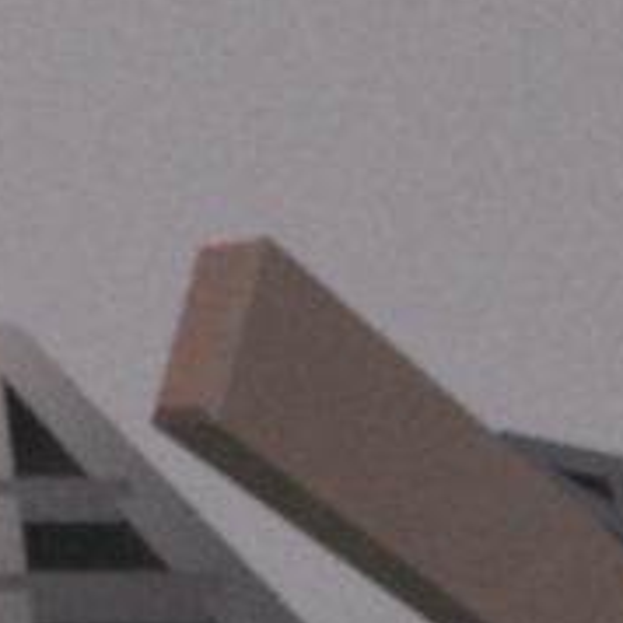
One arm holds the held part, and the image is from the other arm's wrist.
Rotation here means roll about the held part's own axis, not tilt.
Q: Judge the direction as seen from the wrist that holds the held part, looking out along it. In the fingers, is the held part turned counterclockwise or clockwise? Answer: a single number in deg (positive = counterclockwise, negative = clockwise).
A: 20
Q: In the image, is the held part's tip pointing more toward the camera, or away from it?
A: toward
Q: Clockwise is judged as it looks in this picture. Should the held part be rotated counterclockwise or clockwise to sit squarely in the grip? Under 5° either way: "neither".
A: counterclockwise
